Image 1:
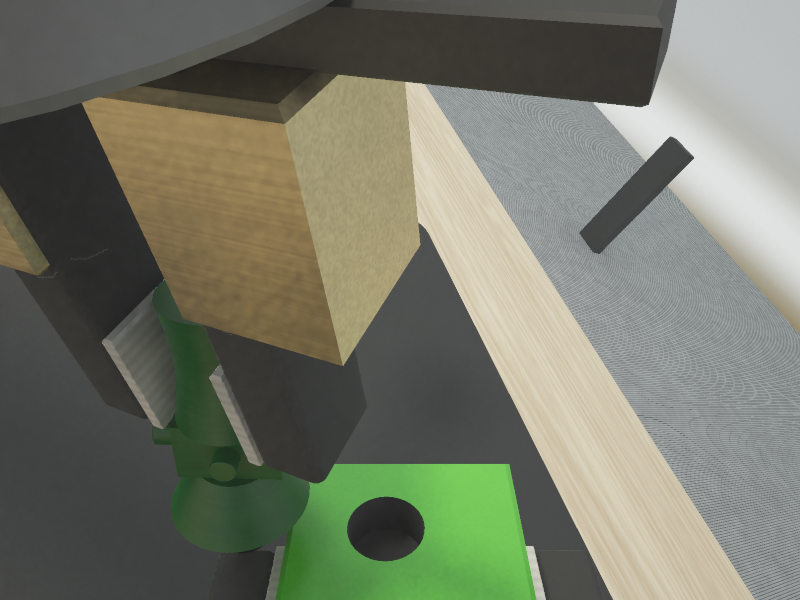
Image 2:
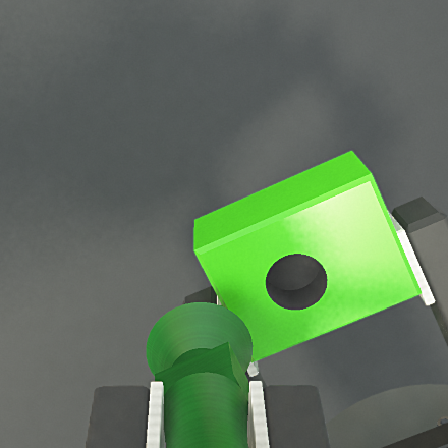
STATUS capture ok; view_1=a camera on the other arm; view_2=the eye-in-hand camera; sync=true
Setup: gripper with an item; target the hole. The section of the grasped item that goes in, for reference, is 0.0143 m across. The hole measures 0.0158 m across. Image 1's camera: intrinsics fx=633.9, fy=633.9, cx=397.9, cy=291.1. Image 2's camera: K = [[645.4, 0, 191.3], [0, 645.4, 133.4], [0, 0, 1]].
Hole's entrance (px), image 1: (385,527)
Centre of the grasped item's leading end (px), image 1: (246,529)
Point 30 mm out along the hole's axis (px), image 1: (384,414)
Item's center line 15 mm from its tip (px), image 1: (239,477)
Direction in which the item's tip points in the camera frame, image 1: [-0.04, 0.85, 0.53]
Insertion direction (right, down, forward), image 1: [0.00, 0.86, 0.51]
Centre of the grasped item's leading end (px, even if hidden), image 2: (197,327)
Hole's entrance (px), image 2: (296,282)
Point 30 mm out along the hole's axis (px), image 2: (317,350)
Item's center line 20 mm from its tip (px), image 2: (201,374)
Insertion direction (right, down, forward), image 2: [0.01, -0.25, 0.97]
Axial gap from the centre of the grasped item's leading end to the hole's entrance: 0.4 mm
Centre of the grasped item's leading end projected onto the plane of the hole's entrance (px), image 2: (197,326)
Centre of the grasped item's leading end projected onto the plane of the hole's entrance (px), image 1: (246,530)
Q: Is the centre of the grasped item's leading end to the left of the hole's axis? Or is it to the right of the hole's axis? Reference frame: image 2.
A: Left
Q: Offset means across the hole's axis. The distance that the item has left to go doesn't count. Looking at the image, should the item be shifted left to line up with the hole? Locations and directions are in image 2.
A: No
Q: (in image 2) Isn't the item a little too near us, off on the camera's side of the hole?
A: No
